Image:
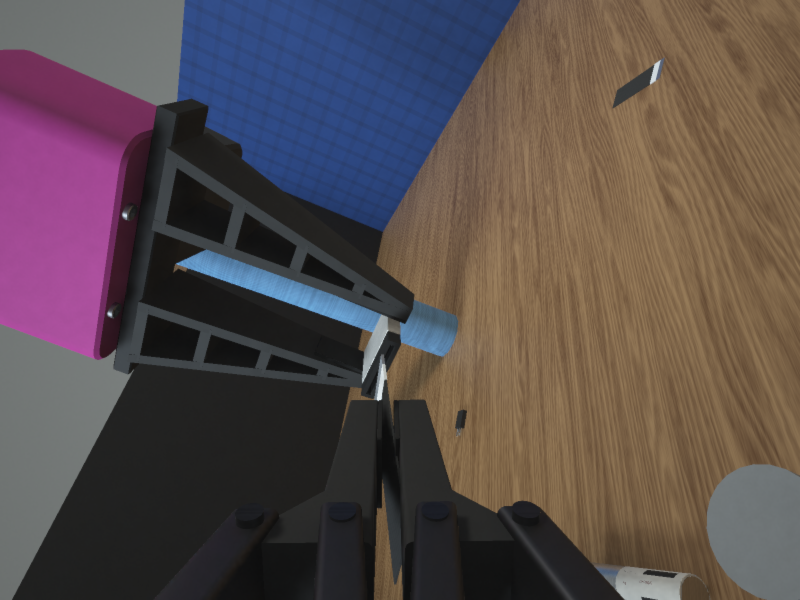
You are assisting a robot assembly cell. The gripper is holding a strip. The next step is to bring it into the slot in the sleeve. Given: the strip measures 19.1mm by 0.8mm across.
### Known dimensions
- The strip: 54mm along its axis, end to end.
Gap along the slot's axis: 4.9 mm
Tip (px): x=378, y=378
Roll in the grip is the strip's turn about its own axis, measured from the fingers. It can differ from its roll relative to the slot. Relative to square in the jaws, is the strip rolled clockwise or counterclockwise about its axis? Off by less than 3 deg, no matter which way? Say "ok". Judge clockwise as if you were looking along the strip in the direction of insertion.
Clockwise
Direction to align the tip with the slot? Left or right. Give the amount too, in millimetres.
Right, 0.4 mm
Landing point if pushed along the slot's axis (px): x=378, y=368
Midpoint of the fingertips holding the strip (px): x=388, y=431
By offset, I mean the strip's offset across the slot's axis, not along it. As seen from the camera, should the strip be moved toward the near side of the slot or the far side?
far
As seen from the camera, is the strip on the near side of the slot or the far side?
near
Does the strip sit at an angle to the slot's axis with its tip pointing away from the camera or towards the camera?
Towards
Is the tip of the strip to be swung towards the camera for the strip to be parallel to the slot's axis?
No
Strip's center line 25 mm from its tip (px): x=387, y=448
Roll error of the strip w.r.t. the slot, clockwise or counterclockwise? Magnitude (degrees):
Counterclockwise, 15 deg
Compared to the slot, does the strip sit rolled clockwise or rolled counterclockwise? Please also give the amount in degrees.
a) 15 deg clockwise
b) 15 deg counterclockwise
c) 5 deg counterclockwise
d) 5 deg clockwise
b
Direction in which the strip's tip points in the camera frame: [-0.12, -0.58, 0.81]
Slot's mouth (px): x=380, y=370
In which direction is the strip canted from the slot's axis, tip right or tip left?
Left
